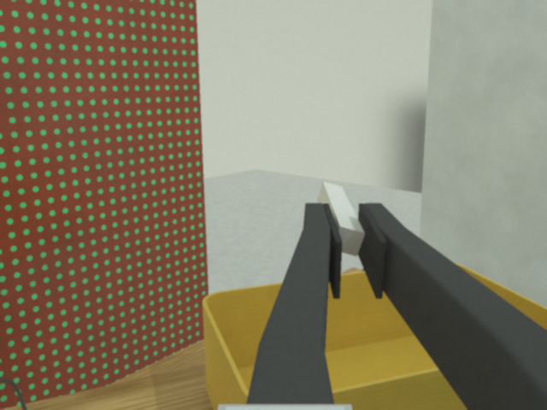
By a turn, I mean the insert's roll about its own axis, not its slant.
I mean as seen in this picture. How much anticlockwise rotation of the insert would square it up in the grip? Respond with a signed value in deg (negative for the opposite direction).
16
